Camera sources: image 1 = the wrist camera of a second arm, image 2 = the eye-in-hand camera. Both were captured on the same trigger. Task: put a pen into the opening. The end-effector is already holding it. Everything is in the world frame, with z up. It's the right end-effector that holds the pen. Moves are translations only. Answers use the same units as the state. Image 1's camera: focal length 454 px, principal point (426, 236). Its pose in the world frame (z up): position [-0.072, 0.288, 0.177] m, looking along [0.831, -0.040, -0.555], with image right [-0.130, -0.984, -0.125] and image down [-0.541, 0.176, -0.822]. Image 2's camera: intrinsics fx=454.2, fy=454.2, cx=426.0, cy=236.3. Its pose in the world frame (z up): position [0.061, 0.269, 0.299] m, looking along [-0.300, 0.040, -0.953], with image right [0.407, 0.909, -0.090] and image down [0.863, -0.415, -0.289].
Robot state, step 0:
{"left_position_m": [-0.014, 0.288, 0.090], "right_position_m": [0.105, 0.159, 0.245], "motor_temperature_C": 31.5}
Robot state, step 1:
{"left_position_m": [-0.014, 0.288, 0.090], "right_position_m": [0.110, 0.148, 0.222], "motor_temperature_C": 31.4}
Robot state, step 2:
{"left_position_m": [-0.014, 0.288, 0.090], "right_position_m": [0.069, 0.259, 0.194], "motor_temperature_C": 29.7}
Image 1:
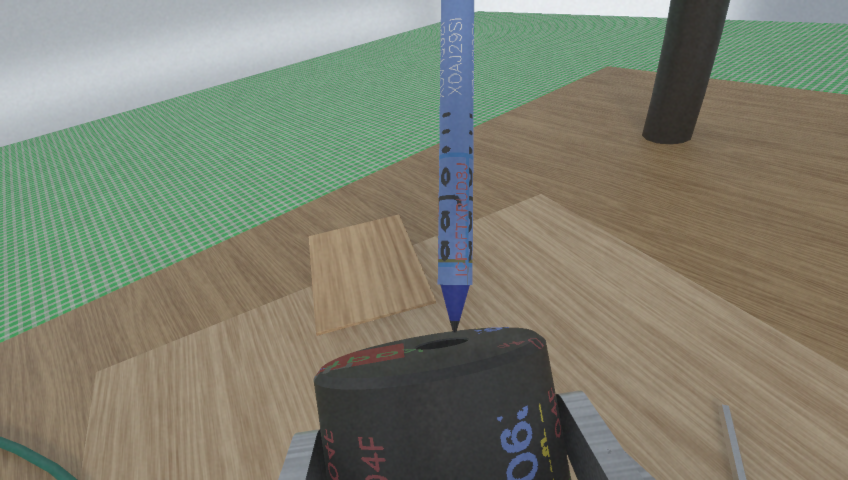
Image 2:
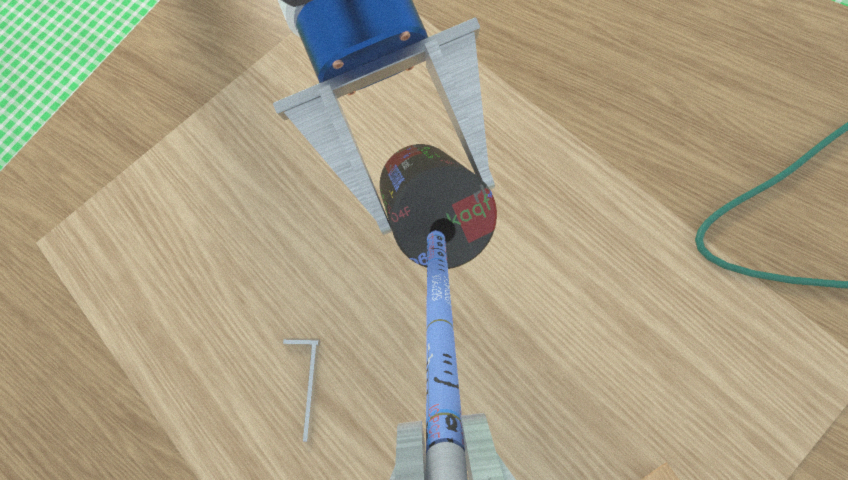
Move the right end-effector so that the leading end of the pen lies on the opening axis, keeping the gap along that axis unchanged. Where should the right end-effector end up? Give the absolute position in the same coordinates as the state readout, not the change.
[0.071, 0.262, 0.192]
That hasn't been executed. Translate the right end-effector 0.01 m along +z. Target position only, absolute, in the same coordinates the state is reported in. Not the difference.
[0.069, 0.259, 0.204]
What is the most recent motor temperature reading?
29.7 C
